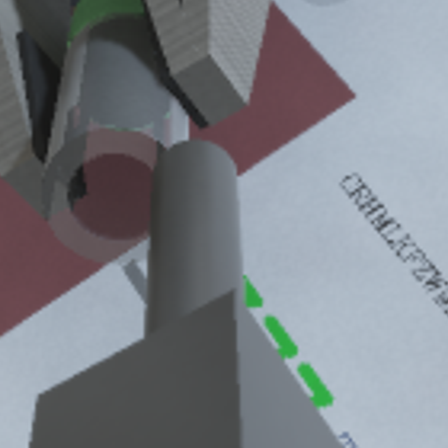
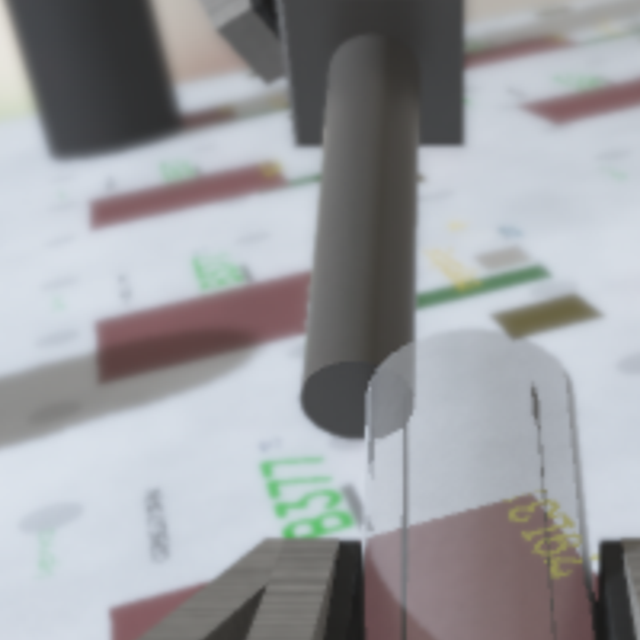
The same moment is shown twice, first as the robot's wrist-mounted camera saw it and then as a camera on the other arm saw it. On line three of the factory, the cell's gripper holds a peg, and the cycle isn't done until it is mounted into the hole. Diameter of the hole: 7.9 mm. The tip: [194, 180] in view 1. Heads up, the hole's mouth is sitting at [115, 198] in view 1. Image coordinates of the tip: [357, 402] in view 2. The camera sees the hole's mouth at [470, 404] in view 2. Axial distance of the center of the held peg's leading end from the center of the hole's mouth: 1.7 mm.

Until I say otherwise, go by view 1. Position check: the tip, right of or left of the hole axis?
Right

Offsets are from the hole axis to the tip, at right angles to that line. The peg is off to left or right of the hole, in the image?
Right

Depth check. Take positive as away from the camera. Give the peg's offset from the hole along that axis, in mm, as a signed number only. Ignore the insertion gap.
-3

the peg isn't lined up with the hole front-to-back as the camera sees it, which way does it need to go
back, away from the camera
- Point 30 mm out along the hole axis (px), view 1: [99, 402]
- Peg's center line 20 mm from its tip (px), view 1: [195, 306]
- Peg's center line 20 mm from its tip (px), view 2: [368, 190]
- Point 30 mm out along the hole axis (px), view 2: [461, 100]
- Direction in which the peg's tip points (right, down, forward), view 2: [0.02, 0.79, -0.61]
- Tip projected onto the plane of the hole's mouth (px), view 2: [356, 422]
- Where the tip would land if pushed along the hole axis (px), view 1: [194, 171]

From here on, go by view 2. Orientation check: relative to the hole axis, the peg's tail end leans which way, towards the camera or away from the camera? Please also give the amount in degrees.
0 degrees
